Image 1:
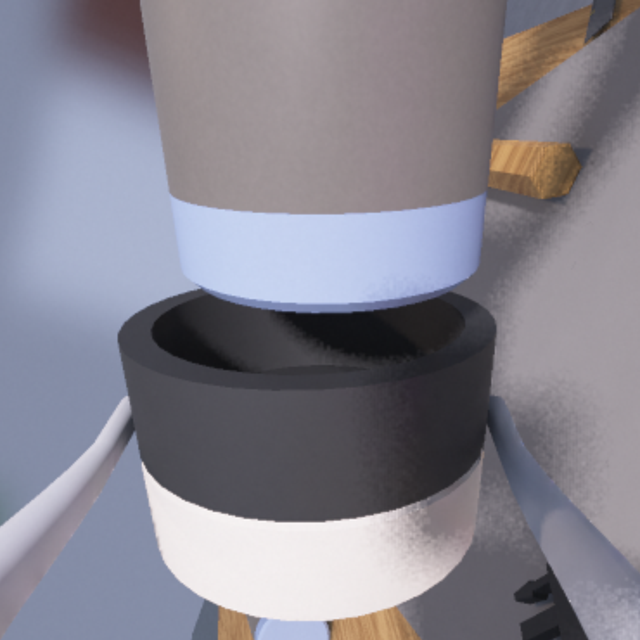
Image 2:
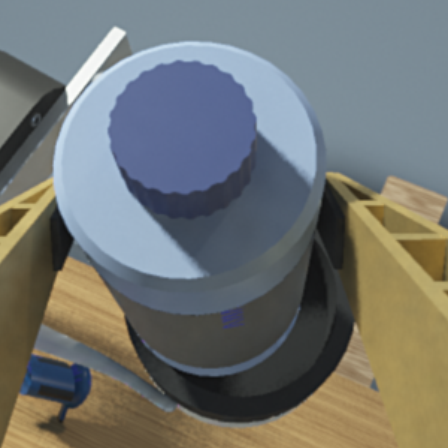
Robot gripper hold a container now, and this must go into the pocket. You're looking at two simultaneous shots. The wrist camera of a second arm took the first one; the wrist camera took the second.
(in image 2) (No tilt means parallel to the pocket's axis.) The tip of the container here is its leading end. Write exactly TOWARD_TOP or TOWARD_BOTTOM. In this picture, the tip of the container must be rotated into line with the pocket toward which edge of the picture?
TOWARD_TOP
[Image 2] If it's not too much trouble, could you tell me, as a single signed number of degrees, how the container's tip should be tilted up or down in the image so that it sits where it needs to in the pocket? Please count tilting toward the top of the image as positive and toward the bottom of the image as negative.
+2°
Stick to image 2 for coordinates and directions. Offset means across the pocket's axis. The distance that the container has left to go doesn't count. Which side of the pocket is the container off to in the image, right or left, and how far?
Left, 7.9 mm
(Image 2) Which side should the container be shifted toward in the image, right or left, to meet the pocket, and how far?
Right, 7.9 mm
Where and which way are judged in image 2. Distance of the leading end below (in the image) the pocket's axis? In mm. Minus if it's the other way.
0.2
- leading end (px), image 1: x=331, y=267
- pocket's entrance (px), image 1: x=310, y=316
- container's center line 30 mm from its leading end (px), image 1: x=326, y=70
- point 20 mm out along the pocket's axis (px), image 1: x=305, y=209
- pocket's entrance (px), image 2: x=239, y=295
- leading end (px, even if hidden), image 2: x=213, y=287
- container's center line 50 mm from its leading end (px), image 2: x=202, y=230
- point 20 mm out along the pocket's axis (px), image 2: x=241, y=279
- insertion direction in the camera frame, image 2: [0.03, 0.36, 0.93]
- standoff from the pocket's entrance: 11.0 mm
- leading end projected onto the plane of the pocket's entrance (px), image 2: x=213, y=296
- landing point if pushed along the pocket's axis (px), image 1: x=332, y=326
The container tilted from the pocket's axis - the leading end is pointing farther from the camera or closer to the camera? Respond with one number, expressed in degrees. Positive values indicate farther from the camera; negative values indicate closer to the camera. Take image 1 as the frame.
3
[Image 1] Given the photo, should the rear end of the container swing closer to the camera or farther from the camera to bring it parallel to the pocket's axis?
farther
